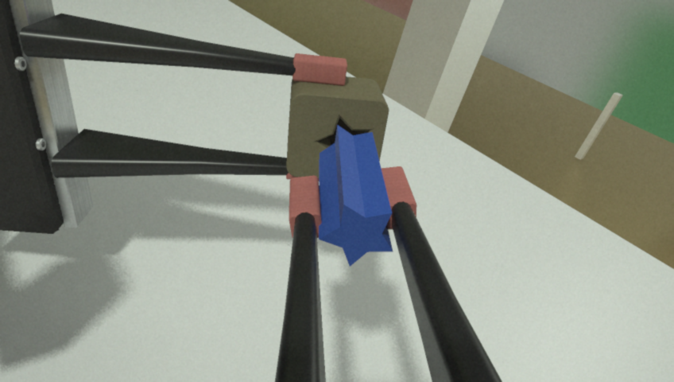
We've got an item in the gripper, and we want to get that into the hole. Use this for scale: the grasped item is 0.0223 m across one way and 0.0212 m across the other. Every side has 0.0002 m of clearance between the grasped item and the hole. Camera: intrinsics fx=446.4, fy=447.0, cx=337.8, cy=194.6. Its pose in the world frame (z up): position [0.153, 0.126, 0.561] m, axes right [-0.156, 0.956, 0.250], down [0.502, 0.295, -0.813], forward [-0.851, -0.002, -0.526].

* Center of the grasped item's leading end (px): [349, 150]
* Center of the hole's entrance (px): [345, 144]
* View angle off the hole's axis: 26°
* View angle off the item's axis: 26°
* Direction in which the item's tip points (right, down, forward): [-0.03, -0.52, 0.85]
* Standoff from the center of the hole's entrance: 12 mm
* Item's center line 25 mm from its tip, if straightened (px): [356, 182]
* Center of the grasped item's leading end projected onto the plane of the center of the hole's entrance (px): [346, 137]

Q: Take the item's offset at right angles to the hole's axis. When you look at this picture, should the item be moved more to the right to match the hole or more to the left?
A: left

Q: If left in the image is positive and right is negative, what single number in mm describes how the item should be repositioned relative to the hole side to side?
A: +1 mm

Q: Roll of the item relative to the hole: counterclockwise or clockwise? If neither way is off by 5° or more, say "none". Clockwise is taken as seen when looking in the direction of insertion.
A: Counterclockwise

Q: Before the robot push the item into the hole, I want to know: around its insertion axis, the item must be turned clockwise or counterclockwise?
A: Clockwise

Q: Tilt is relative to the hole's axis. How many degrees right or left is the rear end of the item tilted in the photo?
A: 2° left.

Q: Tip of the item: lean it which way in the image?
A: Left

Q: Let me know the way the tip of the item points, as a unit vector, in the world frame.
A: [-0.98, -0.19, -0.03]

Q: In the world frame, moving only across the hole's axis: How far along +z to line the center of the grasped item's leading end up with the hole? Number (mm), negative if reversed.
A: -3

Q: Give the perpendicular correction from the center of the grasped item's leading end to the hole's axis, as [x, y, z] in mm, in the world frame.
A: [0.0, 0.3, -3.0]

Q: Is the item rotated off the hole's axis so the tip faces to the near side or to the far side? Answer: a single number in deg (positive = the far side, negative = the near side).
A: 1

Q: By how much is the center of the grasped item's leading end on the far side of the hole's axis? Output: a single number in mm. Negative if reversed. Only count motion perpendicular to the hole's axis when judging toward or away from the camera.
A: -3

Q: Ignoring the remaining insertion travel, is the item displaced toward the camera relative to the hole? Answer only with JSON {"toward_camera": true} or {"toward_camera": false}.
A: {"toward_camera": true}

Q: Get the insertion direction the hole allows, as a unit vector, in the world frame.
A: [-0.97, -0.23, -0.03]
